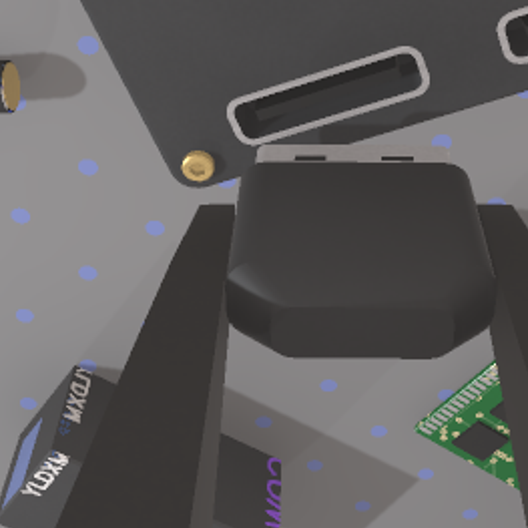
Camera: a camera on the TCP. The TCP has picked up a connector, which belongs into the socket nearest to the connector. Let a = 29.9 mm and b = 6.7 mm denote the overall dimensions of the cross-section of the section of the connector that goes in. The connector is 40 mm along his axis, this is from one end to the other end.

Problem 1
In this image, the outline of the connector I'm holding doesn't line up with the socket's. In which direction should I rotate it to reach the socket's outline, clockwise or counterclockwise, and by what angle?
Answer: Counterclockwise, 19.9°.
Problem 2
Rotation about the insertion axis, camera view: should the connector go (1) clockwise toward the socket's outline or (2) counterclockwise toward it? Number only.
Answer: 2
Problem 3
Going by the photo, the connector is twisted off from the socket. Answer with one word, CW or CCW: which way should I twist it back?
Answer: CCW
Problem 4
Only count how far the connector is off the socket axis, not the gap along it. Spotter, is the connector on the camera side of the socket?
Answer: No
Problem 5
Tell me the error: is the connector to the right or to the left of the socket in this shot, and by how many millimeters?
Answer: To the right, 4 millimeters
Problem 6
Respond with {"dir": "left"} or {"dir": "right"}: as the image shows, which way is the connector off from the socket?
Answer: {"dir": "right"}
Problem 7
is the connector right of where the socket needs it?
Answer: yes
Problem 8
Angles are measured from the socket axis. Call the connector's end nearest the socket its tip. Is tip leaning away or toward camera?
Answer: away
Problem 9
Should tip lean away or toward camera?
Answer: toward
